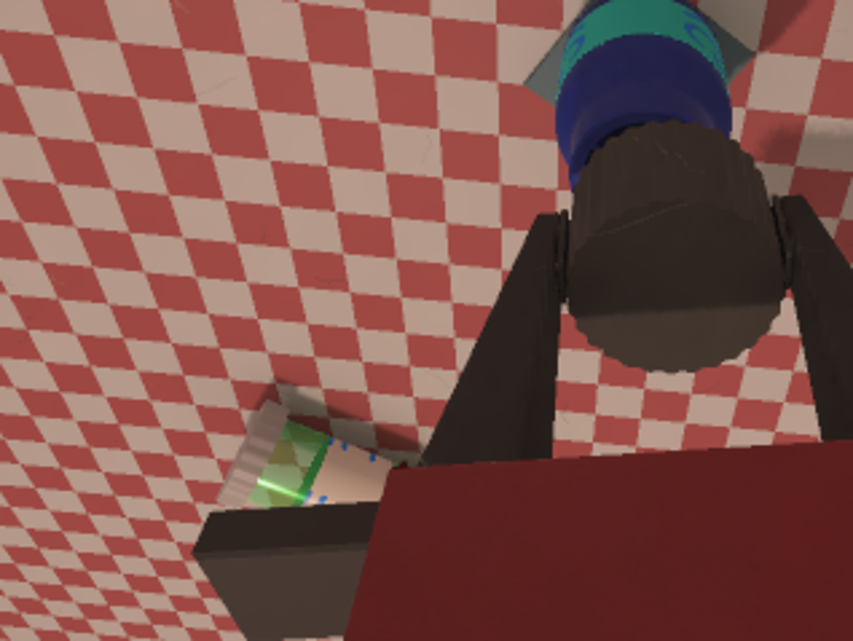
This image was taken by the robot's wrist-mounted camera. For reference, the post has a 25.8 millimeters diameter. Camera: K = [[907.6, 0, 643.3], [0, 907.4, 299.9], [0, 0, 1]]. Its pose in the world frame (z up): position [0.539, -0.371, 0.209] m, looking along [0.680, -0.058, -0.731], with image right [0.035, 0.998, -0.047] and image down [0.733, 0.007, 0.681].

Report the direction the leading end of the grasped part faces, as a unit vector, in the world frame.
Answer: [0.08, -0.06, -0.99]
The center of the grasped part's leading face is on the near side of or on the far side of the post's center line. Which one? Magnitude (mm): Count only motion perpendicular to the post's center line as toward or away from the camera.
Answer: 0.9 mm to the far side
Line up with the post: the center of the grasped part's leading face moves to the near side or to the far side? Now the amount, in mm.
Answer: 0.9 mm to the near side
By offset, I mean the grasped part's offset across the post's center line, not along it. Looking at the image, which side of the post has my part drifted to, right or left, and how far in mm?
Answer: Right, 3.8 mm
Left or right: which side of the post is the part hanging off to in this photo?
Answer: right
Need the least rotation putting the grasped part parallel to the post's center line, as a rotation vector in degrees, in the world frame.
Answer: [0, 0, 0]
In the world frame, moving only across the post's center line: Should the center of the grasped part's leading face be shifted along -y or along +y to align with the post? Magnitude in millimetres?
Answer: 3.8 mm -y
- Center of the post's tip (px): [645, 178]
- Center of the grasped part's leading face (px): [669, 207]
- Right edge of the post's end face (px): [718, 174]
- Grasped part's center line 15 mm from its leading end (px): [673, 262]
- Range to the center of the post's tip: 15.5 cm
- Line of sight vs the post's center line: 30.8°
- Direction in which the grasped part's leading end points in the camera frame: [-0.01, -0.62, 0.78]
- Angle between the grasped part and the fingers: 0.0°
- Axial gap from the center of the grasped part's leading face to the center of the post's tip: 8.1 mm
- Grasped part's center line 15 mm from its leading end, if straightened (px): [673, 262]
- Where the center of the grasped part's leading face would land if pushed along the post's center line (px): [667, 181]
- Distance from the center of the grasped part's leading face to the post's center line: 3.9 mm
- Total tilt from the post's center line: 0.0°
